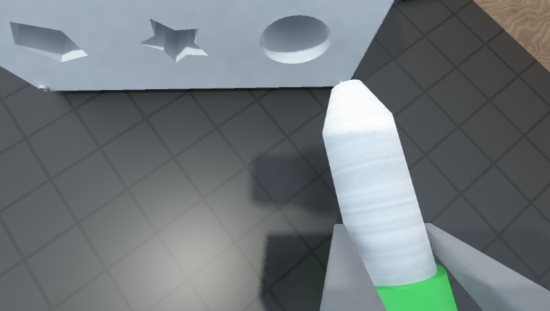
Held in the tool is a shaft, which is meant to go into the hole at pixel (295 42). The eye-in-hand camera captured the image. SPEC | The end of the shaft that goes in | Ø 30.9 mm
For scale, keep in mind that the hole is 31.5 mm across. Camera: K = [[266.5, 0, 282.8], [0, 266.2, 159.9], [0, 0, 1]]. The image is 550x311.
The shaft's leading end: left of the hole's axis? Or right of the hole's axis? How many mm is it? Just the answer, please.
21.7 mm right
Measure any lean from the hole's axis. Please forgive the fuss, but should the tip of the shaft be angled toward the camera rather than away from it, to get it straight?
No
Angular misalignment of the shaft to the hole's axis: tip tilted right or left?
Left
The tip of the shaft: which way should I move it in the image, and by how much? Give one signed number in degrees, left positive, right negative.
-8°
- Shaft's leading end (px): (346, 87)
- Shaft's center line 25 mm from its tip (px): (359, 139)
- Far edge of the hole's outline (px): (299, 61)
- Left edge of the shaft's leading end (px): (331, 91)
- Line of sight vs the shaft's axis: 68 deg
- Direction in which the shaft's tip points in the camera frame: [-0.20, -0.96, 0.18]
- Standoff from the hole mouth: 24.8 mm
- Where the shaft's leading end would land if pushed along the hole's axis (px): (341, 40)
